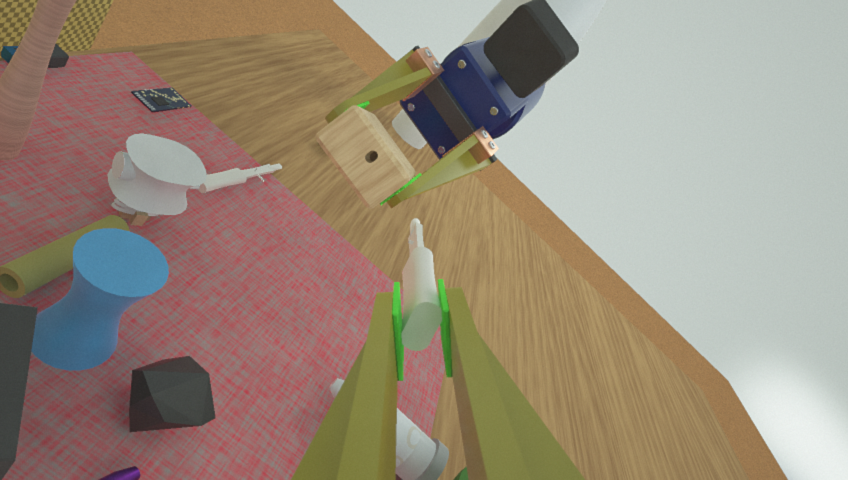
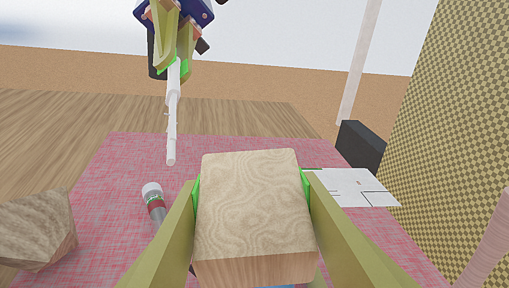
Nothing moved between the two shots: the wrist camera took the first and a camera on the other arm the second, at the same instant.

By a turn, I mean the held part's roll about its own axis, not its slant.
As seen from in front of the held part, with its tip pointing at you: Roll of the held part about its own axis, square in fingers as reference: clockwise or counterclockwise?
counterclockwise
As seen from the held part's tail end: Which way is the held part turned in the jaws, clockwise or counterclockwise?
clockwise
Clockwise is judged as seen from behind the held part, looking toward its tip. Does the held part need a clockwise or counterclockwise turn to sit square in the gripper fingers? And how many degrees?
29° counterclockwise
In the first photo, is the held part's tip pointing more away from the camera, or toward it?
away
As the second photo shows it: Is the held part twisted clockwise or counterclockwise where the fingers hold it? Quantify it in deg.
29° counterclockwise
